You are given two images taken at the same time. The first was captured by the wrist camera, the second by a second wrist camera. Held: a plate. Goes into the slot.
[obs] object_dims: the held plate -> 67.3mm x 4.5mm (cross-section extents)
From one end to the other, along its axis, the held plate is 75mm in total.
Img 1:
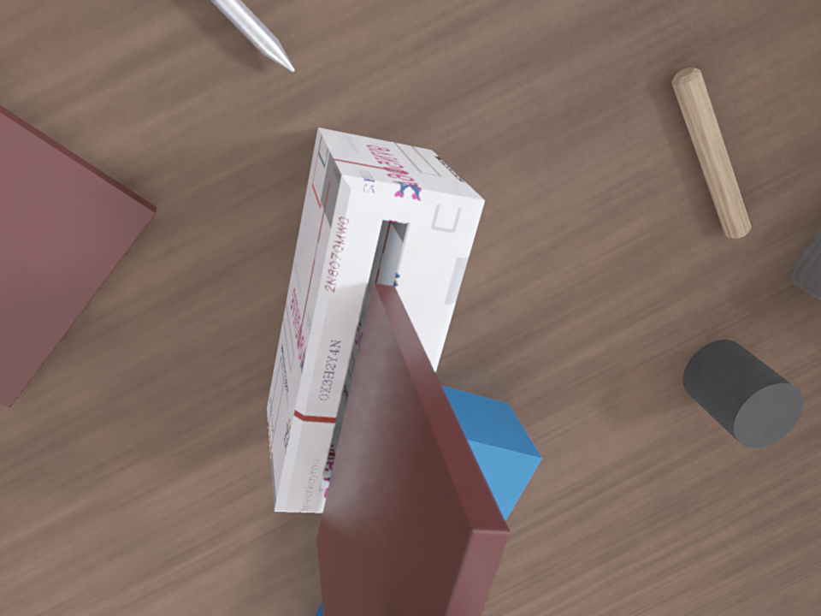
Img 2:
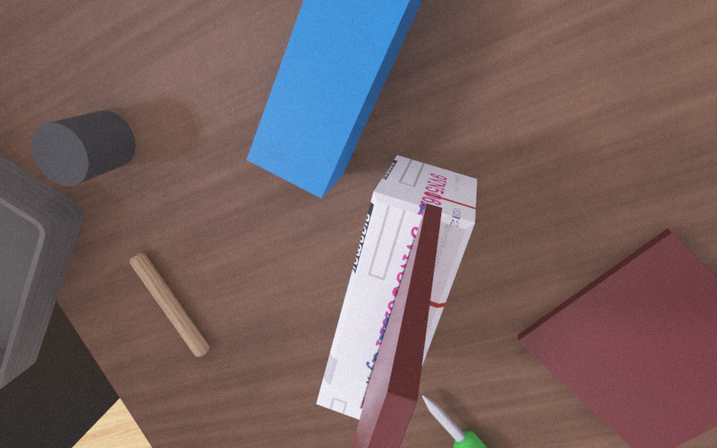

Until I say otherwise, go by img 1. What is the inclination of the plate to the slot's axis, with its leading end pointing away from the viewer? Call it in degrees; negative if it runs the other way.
+3

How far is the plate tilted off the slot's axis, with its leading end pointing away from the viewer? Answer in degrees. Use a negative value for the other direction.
+3

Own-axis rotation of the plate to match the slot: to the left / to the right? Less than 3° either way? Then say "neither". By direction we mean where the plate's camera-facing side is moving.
neither

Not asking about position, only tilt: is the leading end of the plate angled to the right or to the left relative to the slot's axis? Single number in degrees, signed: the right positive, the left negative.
+1

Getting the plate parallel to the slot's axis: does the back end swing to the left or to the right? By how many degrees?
right, 1°

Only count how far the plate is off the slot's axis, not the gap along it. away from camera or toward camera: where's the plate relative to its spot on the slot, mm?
away from camera, 11.6 mm

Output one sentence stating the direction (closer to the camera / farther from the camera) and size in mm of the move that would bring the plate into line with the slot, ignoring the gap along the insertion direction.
Move it 11.6 mm closer to the camera.
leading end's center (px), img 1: (352, 422)
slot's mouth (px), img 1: (361, 367)
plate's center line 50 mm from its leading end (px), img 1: (389, 592)
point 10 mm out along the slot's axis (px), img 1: (368, 392)
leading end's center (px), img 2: (402, 303)
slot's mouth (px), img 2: (393, 332)
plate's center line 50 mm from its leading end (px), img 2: (374, 428)
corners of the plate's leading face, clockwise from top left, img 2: (426, 202), (442, 207), (382, 386), (369, 381)
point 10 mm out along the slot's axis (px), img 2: (388, 350)
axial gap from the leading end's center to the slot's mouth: 2.5 mm
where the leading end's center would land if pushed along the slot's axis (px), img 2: (403, 299)
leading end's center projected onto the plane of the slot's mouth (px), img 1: (351, 415)
